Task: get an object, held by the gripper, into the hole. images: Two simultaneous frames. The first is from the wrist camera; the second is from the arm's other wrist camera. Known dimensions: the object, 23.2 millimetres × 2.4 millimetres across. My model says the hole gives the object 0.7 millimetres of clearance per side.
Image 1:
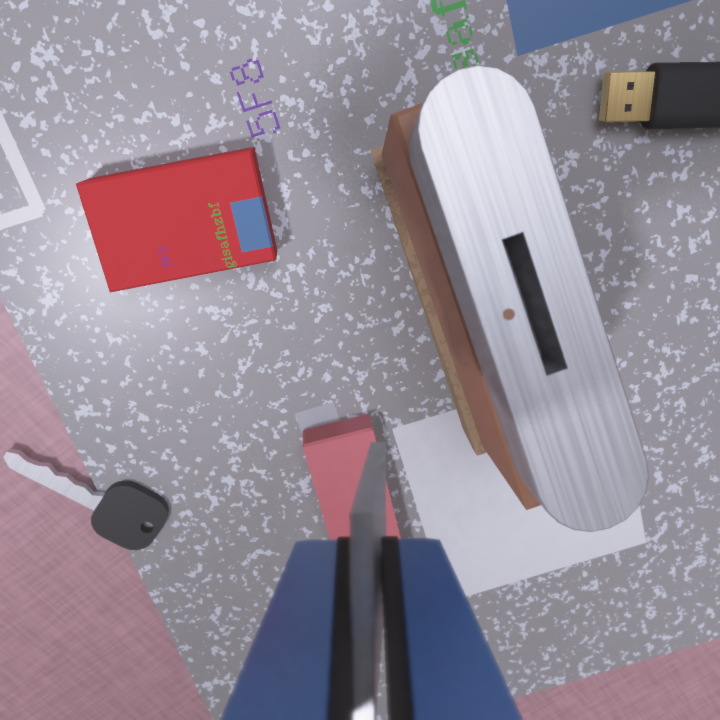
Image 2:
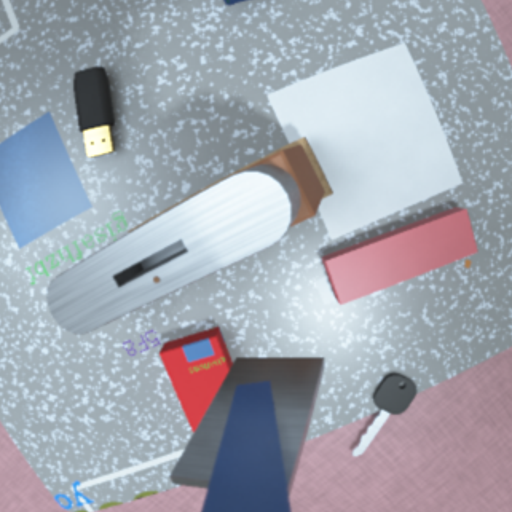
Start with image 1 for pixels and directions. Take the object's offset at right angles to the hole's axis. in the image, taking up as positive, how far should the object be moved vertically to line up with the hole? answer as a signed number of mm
+34.0 mm
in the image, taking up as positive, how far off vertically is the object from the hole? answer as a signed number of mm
-34.0 mm
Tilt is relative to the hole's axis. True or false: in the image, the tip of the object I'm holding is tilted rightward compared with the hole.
True
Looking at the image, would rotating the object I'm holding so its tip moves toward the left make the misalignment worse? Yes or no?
No
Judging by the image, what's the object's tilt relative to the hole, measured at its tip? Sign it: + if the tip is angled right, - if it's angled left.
4°
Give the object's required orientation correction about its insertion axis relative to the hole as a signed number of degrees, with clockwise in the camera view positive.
-19°
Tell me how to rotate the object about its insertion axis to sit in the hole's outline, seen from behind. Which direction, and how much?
Counterclockwise, 19 degrees
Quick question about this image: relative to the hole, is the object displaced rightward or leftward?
It's displaced leftward.
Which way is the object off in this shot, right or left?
It's off to the left.
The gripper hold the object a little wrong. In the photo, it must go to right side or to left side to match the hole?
Right side
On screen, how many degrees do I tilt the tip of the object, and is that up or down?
4°, up
